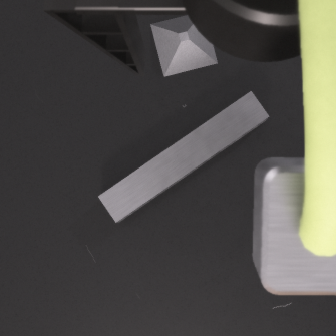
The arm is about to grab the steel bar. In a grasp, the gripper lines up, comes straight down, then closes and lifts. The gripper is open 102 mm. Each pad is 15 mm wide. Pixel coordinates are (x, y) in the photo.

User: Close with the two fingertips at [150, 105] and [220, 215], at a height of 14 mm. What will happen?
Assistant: It's held firmly, and lifts cleanly.
